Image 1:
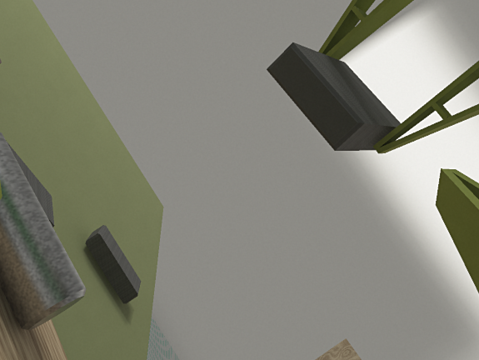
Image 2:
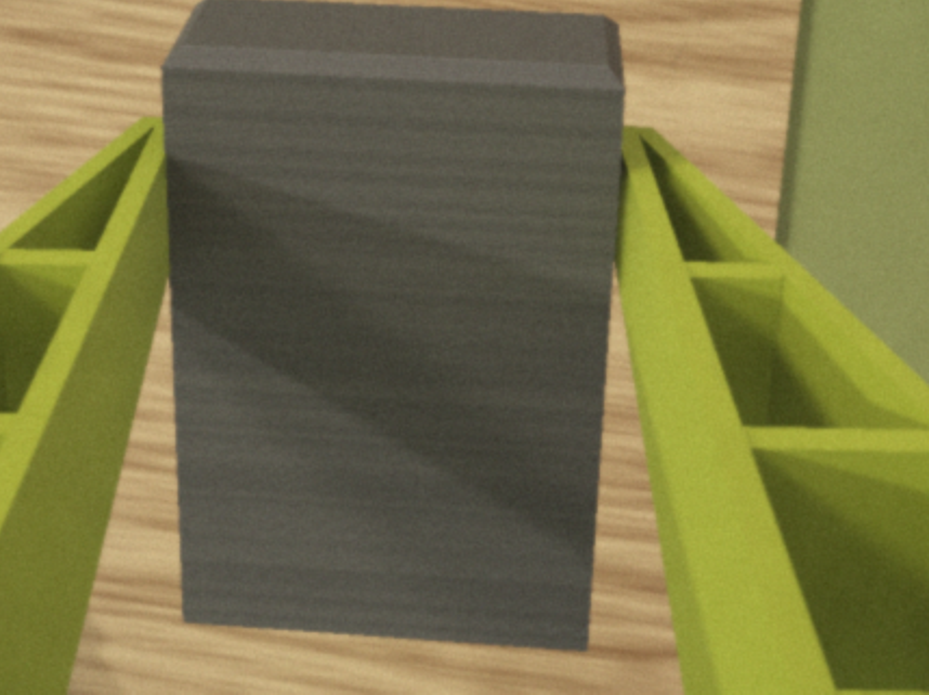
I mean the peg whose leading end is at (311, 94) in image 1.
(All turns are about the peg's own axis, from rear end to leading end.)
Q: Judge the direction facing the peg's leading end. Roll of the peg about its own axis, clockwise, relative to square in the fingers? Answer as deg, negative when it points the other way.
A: -4.0
